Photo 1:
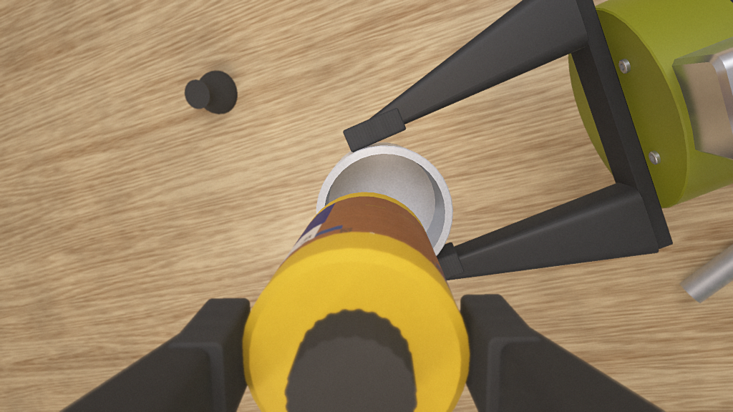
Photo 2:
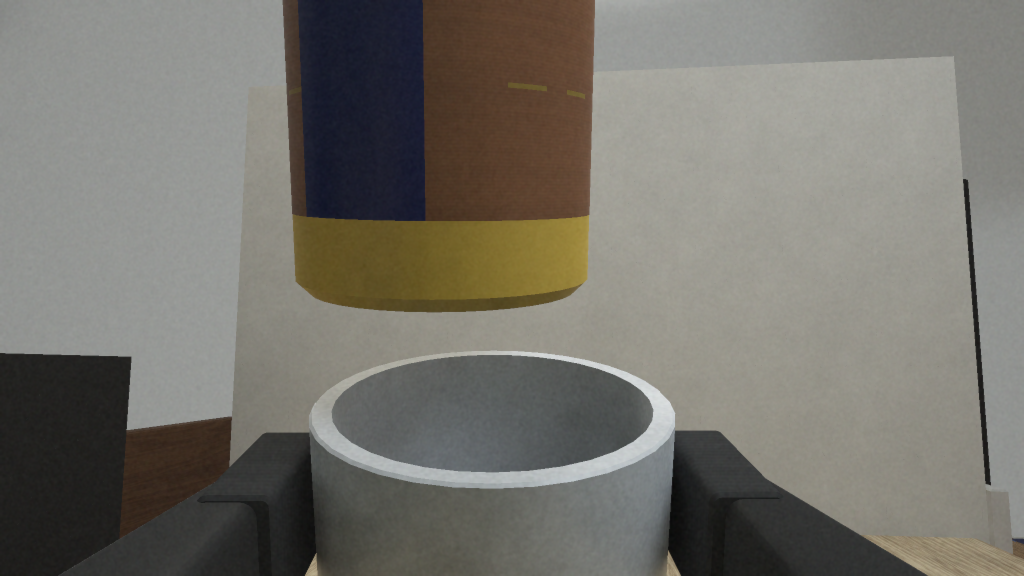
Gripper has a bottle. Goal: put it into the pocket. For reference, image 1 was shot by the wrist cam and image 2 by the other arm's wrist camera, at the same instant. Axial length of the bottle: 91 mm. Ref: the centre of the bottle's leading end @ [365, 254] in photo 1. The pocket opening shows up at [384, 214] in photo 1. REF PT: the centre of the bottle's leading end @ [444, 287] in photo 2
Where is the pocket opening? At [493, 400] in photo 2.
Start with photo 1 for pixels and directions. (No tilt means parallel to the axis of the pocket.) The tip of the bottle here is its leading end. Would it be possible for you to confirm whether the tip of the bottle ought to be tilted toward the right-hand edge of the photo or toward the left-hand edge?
It ought to be tilted toward the left-hand edge.

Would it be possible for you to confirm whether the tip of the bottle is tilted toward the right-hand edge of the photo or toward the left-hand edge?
It is tilted toward the right-hand edge.

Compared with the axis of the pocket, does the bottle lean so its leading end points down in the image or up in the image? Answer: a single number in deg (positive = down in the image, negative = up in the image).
-1

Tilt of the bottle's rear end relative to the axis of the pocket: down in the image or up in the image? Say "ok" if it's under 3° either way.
ok

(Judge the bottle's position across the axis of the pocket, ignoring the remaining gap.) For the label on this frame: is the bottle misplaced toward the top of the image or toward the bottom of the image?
Bottom

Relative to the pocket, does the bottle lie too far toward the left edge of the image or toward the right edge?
It lies too far toward the left edge.

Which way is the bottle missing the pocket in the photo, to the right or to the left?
It's missing it to the left.
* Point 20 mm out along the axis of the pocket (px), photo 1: [387, 225]
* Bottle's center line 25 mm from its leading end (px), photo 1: [363, 276]
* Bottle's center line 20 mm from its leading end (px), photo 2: [443, 158]
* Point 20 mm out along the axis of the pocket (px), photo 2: [493, 265]
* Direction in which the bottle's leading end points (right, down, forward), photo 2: [-0.01, 0.99, 0.16]
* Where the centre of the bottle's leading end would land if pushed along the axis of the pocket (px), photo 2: [445, 376]
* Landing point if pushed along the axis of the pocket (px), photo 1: [365, 244]

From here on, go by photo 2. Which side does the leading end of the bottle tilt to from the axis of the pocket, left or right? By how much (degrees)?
0°
